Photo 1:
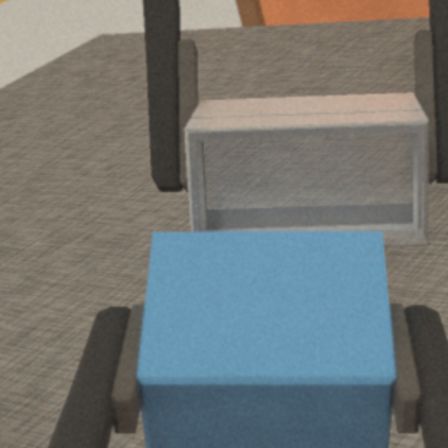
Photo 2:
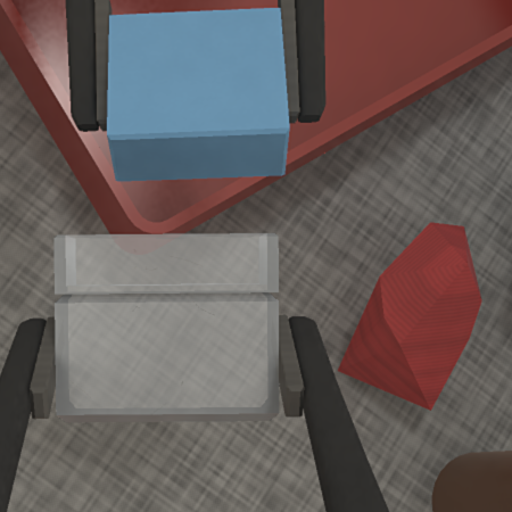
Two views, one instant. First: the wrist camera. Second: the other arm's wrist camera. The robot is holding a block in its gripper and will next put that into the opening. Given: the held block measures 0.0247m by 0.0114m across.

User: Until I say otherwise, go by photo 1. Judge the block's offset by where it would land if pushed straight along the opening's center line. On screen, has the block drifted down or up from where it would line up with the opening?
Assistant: Down
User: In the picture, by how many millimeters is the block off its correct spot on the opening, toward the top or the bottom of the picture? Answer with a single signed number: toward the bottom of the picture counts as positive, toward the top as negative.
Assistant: +6 mm
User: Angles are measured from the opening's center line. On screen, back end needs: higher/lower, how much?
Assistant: Higher, 27°
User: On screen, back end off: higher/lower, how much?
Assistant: Lower, 27°
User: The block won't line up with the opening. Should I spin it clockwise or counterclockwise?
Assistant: Spin it 2° counterclockwise.
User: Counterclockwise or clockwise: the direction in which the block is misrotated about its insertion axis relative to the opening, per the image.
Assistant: clockwise
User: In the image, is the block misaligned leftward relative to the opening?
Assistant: Yes
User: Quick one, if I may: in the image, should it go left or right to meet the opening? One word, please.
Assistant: right
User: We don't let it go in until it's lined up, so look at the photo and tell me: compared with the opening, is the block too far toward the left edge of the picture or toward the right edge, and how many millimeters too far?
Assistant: Toward the left edge, 4 mm
